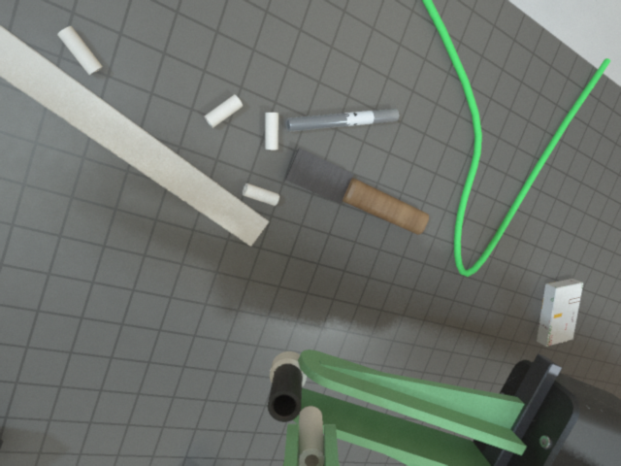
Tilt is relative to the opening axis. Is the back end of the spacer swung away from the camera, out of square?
Yes

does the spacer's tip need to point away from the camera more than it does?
yes

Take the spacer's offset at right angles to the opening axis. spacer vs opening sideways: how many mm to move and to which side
9.3 mm, left

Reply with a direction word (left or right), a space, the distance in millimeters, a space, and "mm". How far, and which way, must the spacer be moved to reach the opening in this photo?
left 9.3 mm
